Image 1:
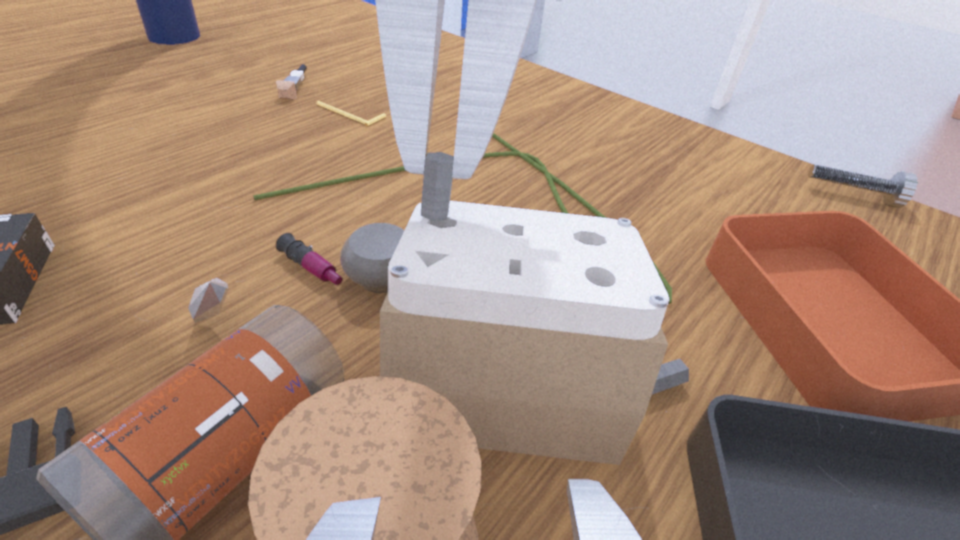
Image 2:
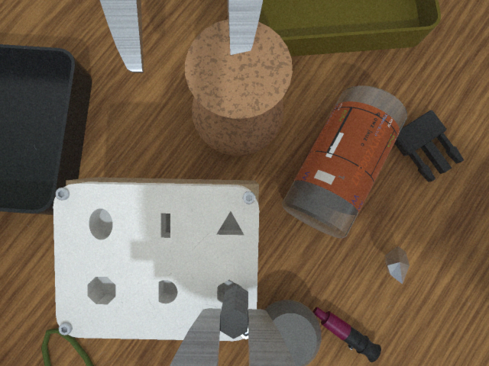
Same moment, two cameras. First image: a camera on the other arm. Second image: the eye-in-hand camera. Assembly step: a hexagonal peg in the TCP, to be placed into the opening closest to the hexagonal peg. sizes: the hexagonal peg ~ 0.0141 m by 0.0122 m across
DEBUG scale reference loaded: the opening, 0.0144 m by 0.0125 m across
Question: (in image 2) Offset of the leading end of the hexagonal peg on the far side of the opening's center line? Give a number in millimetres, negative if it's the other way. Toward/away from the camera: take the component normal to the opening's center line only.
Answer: 1.1
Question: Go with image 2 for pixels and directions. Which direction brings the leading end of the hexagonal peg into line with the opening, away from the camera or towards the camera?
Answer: towards
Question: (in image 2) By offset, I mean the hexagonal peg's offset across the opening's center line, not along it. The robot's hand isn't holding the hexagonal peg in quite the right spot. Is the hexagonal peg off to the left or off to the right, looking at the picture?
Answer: It's off to the right.
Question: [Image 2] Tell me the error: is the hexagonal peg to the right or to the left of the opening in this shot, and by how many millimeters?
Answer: To the right, 4.1 millimeters
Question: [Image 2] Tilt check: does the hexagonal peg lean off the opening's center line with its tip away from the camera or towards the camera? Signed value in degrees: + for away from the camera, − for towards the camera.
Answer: 1
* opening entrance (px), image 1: (442, 221)
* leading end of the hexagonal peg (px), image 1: (434, 215)
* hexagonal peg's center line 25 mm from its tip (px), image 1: (439, 163)
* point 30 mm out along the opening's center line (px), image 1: (446, 158)
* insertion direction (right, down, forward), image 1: [-0.09, 0.87, 0.48]
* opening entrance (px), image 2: (229, 293)
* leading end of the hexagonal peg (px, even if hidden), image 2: (236, 297)
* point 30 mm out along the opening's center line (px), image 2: (227, 322)
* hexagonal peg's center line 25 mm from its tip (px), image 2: (234, 320)
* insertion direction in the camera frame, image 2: [0.00, -0.07, 1.00]
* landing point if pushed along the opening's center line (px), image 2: (236, 295)
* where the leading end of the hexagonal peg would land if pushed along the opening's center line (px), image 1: (434, 219)
